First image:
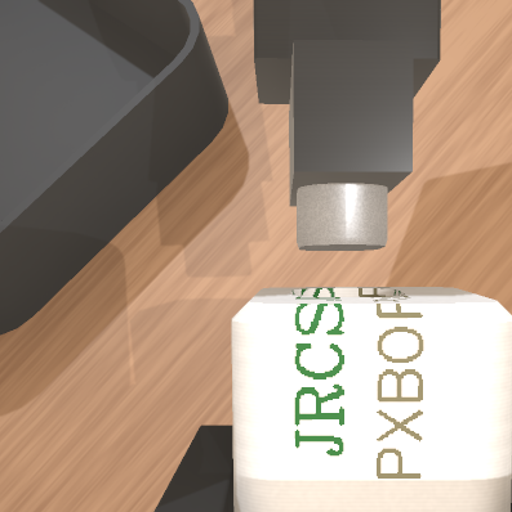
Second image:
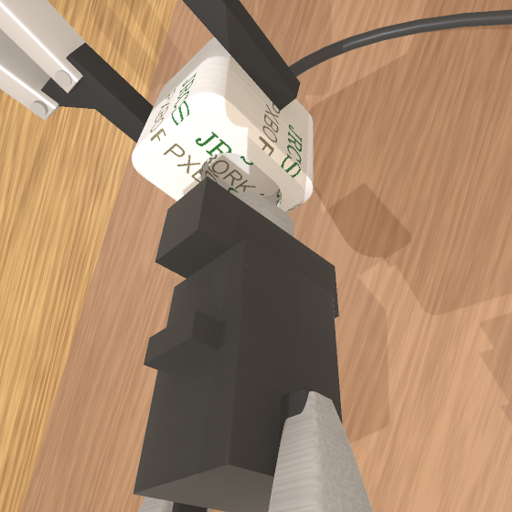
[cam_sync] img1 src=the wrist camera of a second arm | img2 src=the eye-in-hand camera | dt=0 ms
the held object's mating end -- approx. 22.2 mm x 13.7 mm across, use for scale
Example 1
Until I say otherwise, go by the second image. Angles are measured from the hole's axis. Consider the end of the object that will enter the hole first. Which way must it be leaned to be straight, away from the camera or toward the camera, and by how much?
Away from the camera, 2°
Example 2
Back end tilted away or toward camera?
away
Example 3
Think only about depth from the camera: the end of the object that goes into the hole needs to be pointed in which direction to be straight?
Away from the camera
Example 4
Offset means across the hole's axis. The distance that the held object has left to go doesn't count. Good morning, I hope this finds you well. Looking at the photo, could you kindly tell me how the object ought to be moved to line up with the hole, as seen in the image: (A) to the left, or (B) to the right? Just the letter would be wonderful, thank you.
A
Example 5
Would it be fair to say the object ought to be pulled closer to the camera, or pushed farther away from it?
pulled
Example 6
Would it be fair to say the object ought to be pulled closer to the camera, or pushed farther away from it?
pulled
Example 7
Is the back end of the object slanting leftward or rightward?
It slants rightward.
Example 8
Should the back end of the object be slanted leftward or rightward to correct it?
It should be slanted leftward.
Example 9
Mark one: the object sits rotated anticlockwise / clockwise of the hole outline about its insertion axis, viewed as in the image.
anticlockwise
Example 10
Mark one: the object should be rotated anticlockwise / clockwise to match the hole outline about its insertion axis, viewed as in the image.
clockwise
